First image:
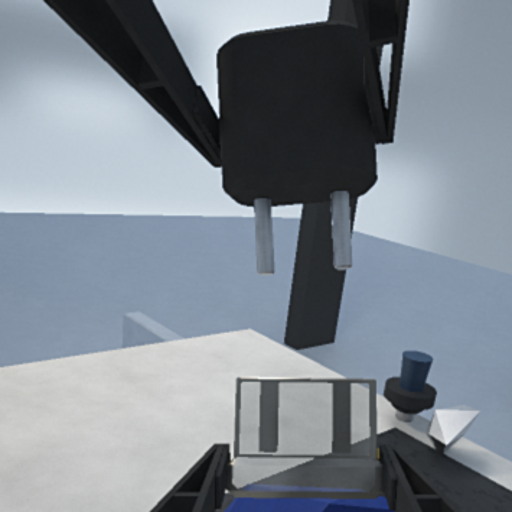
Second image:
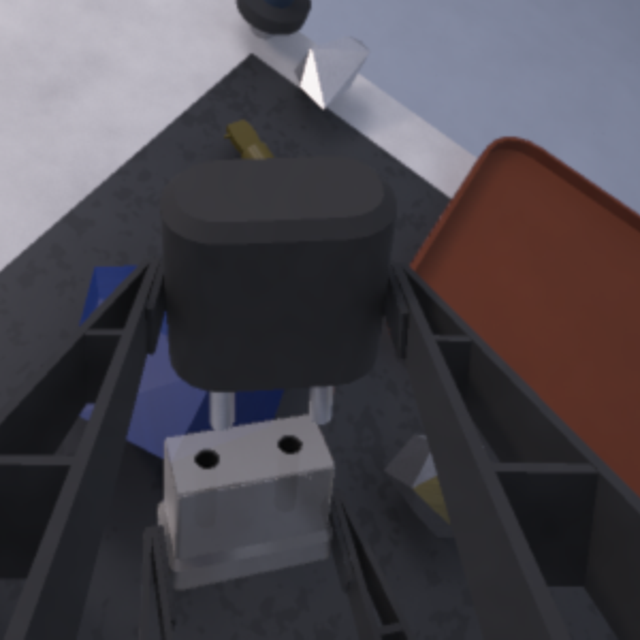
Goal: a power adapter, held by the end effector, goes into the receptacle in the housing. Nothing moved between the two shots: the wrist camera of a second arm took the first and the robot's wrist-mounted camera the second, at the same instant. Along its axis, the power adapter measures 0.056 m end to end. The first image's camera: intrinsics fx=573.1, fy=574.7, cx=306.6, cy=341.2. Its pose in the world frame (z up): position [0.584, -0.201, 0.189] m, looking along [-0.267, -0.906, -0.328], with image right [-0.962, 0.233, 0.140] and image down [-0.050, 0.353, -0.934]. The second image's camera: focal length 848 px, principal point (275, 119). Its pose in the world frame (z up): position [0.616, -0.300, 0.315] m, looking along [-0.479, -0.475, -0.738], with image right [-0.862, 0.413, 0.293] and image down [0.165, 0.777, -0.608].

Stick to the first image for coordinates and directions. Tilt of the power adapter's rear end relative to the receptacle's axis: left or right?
left
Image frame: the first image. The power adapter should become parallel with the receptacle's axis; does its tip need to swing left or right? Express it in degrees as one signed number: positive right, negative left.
-4
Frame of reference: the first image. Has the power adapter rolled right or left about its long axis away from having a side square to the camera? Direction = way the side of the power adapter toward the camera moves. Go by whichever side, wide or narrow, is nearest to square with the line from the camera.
left
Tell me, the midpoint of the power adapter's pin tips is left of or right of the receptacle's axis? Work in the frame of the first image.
left
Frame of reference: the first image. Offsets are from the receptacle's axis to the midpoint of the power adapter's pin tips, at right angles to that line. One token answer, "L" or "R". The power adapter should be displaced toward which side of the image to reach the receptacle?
R
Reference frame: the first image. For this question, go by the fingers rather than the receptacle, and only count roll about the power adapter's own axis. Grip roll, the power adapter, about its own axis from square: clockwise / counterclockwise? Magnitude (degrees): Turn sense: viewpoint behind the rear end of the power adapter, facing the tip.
5° counterclockwise
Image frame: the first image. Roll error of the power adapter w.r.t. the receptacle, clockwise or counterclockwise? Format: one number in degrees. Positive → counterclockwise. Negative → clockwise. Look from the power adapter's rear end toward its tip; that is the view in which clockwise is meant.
-10
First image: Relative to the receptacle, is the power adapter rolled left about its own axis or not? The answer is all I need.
yes
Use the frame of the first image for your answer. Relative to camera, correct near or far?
Far
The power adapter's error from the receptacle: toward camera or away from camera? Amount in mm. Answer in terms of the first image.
Toward camera, 16.3 mm.
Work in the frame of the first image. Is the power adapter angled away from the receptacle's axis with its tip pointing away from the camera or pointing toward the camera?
away
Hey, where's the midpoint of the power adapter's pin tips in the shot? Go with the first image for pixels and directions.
(304, 271)
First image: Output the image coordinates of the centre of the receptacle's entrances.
(305, 380)
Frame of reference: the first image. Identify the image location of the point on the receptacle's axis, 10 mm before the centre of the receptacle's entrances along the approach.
(306, 342)
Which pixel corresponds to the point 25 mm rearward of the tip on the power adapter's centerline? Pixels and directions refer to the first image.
(299, 169)
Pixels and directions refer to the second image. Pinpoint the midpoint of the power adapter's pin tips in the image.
(271, 419)
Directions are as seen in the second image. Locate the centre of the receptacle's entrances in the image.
(249, 451)
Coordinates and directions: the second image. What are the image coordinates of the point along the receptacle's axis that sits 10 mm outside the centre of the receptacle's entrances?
(251, 417)
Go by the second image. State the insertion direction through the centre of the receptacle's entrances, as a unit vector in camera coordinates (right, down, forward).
[-0.06, 0.91, 0.42]
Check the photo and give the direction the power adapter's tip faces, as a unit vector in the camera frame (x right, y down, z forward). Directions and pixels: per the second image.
[-0.03, 0.85, 0.53]
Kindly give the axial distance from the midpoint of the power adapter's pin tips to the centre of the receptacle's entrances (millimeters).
25.0
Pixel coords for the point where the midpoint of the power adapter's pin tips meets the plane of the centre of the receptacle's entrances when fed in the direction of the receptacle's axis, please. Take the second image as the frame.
(264, 512)
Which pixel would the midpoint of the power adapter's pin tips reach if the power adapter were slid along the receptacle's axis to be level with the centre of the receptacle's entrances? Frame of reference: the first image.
(303, 374)
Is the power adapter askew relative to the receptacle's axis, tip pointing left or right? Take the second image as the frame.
right
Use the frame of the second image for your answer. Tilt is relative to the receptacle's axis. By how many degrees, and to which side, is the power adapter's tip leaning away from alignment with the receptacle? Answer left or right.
2 degrees, right
